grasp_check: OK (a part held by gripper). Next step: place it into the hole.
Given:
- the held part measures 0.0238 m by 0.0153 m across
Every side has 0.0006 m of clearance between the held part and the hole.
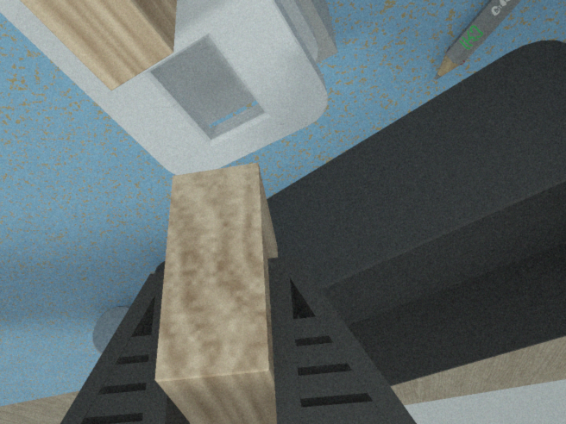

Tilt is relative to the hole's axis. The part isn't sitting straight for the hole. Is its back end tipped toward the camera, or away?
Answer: Toward

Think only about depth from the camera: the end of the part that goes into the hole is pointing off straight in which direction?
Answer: Away from the camera

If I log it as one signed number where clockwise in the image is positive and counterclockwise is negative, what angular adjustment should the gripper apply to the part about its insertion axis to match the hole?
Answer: -21°

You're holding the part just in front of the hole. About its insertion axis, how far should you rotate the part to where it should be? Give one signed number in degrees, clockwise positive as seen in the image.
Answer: -21°

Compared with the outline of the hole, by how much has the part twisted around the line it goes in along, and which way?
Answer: Clockwise, 21°.

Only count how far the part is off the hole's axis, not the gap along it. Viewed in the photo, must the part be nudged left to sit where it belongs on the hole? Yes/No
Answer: Yes

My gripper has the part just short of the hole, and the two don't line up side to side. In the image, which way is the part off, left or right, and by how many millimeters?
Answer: Right, 4 mm

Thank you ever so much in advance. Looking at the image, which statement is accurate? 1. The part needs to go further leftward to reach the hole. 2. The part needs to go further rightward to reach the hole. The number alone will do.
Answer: 1

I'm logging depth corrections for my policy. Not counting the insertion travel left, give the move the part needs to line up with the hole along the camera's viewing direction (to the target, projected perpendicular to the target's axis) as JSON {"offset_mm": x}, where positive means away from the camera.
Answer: {"offset_mm": 3}
